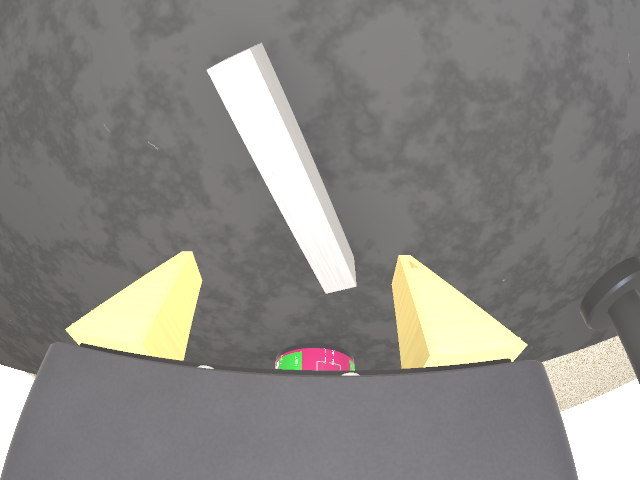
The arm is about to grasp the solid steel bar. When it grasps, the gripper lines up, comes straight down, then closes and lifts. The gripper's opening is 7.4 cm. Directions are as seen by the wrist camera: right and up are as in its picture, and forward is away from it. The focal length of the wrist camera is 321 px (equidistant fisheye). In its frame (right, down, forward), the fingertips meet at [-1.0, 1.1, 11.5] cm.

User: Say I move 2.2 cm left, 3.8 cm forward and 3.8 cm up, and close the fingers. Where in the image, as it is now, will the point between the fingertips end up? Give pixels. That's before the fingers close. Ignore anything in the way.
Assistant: [256, 183]

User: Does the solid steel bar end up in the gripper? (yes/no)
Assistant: yes

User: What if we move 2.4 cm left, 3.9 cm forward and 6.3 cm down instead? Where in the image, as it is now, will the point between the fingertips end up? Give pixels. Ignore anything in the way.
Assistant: [256, 381]

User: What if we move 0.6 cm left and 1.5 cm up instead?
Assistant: [278, 226]

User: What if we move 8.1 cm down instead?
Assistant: [297, 454]

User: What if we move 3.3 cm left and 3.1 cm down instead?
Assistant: [210, 347]

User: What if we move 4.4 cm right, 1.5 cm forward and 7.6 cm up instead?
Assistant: [397, 93]

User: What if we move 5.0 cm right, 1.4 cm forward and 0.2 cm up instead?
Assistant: [417, 261]

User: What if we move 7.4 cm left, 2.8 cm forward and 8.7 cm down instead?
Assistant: [168, 417]

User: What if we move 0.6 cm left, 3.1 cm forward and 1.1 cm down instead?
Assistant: [285, 286]
